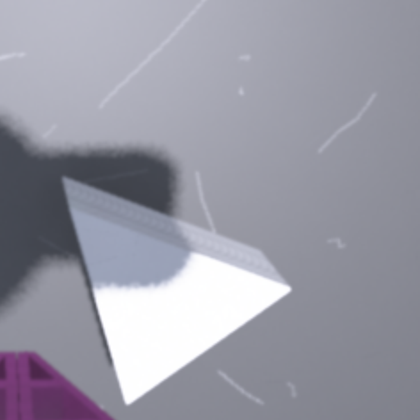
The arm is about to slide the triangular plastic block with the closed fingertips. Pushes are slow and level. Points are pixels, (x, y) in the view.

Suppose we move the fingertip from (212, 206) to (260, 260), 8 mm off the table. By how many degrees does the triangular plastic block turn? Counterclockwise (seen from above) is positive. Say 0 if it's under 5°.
-16
